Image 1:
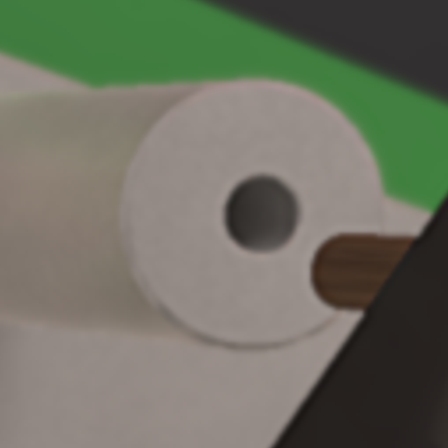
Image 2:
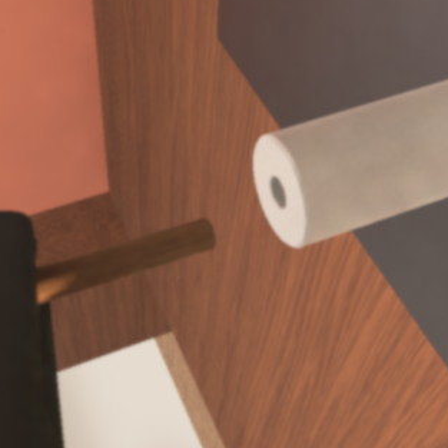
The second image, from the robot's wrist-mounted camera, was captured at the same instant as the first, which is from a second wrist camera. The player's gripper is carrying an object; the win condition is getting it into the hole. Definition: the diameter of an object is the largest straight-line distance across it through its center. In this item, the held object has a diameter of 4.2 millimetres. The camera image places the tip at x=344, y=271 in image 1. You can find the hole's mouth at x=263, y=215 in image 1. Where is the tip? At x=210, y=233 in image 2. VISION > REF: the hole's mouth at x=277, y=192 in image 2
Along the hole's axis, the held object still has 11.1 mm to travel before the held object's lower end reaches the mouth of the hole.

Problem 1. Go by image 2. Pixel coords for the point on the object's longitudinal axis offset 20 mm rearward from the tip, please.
x=55, y=280
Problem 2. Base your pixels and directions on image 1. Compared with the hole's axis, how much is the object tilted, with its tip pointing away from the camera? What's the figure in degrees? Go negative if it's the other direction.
-1
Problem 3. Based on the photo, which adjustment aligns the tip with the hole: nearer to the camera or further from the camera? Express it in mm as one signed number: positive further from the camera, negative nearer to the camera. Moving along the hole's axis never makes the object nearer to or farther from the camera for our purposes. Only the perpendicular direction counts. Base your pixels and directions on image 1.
1.1
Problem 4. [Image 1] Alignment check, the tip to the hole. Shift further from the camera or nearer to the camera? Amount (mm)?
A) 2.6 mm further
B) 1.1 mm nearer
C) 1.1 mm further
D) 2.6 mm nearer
C
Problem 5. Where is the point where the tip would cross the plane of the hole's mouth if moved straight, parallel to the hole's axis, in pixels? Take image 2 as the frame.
x=288, y=207
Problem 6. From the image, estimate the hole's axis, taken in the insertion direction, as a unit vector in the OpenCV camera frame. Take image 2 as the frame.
[0.92, -0.31, 0.24]
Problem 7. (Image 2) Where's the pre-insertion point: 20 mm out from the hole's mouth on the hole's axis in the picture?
x=135, y=238
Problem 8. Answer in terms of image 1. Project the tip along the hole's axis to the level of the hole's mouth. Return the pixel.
x=240, y=264
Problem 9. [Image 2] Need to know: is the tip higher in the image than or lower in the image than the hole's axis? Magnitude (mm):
lower, 2.2 mm
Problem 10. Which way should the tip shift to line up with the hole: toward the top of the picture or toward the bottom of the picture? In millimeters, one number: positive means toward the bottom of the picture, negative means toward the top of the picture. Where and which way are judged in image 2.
-2.2
